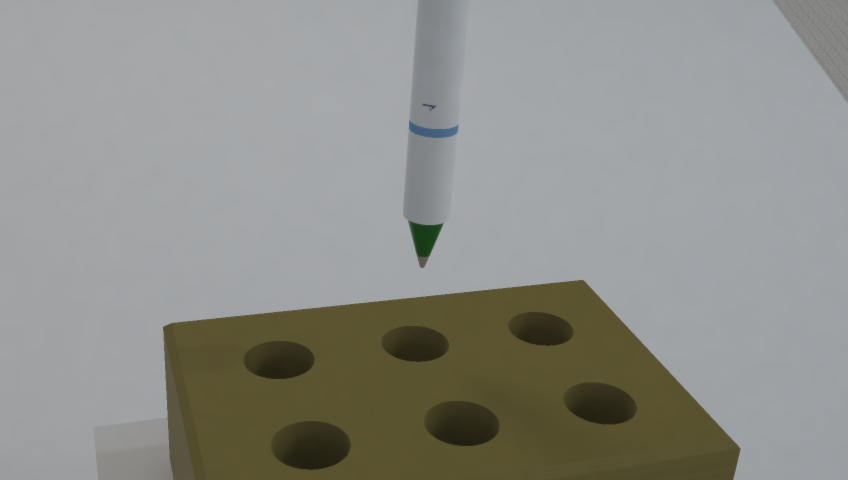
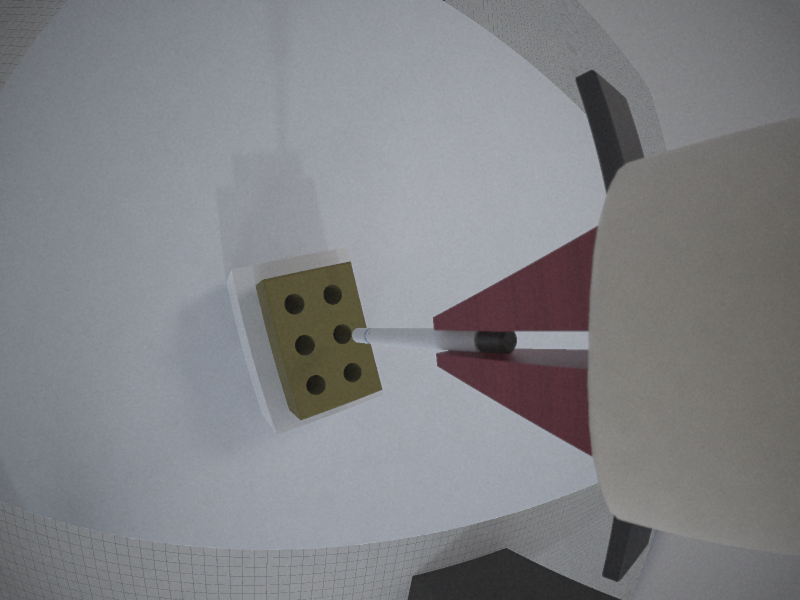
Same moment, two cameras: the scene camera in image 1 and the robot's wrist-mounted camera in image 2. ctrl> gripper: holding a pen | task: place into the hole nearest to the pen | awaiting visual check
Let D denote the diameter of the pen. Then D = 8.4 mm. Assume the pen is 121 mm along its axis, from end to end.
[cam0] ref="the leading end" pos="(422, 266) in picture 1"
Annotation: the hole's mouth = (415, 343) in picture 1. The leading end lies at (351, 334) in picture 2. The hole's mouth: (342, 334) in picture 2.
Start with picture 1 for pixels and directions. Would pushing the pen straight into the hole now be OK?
Yes. It's lined up and straight, so guide it straight in.

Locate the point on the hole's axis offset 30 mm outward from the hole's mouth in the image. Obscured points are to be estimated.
(425, 197)

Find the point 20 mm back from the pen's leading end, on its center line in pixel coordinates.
(430, 164)

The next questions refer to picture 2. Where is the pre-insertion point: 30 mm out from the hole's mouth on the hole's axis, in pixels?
(362, 334)

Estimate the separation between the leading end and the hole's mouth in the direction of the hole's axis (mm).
16.8

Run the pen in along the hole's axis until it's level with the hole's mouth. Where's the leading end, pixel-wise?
(341, 334)

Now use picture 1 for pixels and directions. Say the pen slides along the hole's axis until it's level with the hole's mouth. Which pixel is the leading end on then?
(416, 345)
